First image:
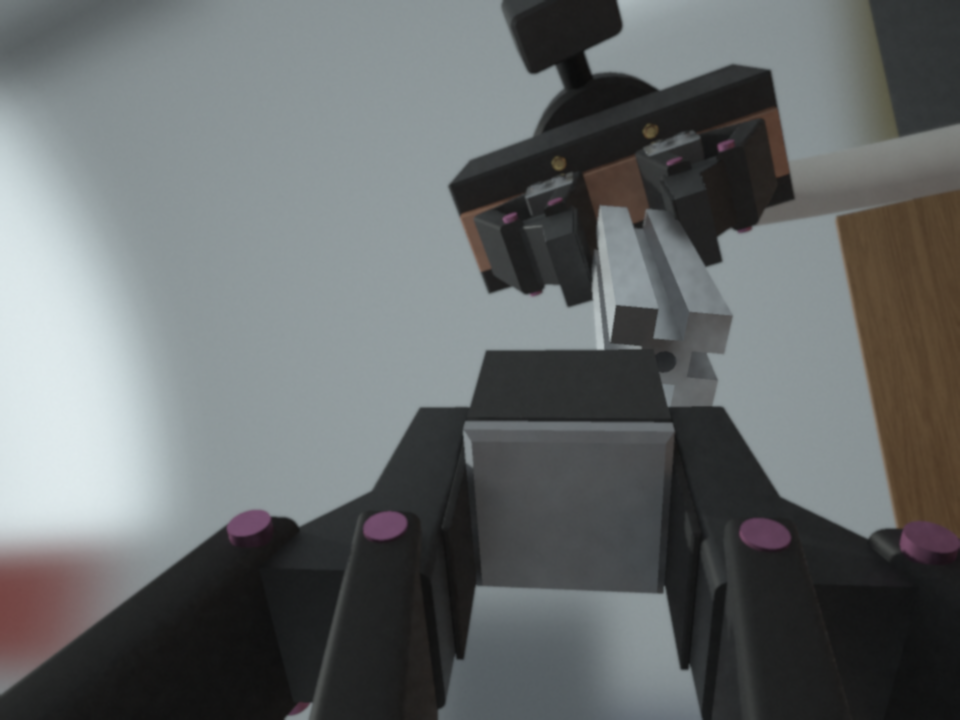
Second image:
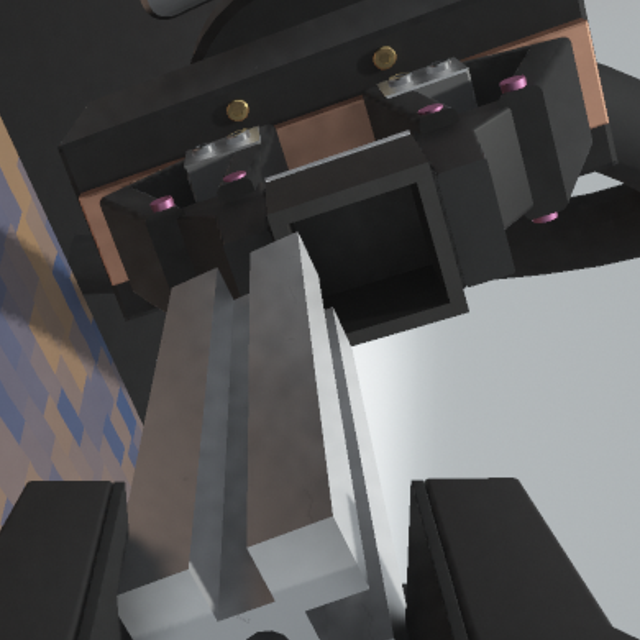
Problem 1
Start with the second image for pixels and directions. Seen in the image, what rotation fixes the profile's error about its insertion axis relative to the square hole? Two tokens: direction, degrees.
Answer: clockwise 7
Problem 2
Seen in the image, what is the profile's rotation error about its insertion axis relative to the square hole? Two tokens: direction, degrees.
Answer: anticlockwise 7
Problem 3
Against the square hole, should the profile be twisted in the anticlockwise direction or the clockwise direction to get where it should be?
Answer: clockwise
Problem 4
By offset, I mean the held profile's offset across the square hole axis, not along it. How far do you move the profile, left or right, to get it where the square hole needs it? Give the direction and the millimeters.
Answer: 17.1 mm right
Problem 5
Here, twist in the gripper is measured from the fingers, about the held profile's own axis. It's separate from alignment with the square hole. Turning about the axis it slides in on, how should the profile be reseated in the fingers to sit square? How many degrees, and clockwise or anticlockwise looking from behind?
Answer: 23 degrees clockwise
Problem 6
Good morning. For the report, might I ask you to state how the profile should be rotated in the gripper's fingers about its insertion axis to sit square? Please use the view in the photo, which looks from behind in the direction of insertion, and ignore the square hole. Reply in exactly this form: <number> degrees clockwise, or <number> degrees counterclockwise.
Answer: 23 degrees clockwise
